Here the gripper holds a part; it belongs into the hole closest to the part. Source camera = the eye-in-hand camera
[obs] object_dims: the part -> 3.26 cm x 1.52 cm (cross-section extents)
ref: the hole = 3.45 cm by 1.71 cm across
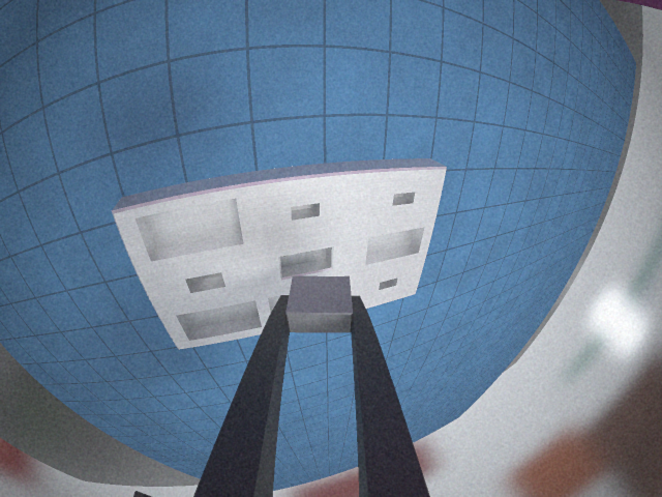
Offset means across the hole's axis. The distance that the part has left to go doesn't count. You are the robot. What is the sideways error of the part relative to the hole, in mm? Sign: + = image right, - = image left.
+1.9 mm
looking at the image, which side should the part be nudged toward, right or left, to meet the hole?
left
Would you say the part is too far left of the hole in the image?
No
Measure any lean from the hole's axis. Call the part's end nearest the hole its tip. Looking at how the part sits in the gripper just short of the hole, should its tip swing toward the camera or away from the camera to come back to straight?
Its tip should swing 10° toward the camera.
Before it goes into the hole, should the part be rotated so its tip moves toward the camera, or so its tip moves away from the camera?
It should be rotated so its tip moves toward the camera.
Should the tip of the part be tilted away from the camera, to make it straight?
No
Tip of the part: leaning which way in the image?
Right
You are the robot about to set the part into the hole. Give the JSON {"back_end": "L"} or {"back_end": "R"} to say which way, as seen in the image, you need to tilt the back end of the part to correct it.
{"back_end": "R"}
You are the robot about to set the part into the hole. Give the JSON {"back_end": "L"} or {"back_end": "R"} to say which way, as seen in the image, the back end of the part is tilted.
{"back_end": "L"}
